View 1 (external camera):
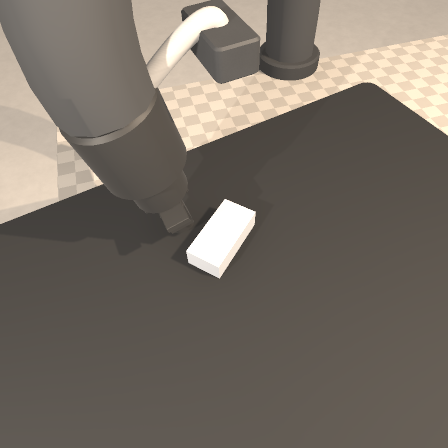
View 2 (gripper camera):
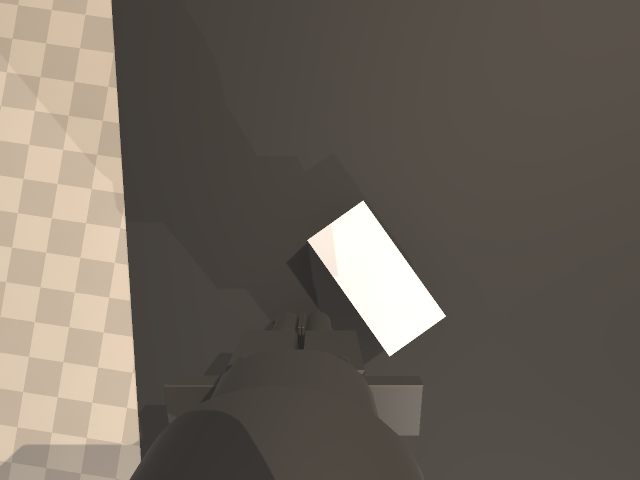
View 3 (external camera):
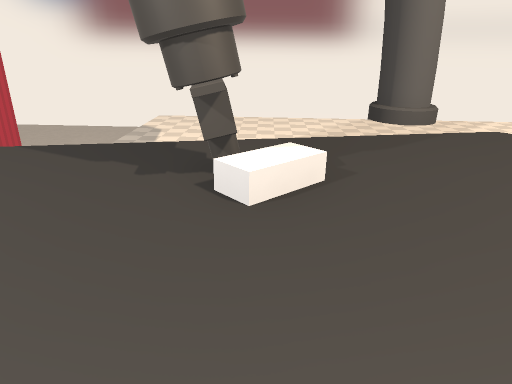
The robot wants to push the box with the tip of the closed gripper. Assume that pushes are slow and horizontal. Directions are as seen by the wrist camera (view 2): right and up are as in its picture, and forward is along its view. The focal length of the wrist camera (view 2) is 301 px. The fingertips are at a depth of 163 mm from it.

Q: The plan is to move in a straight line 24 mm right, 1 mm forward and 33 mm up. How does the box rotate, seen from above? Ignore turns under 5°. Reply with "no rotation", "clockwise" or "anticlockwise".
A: clockwise

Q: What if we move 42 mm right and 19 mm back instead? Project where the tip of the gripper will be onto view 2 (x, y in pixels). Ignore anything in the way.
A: (388, 341)
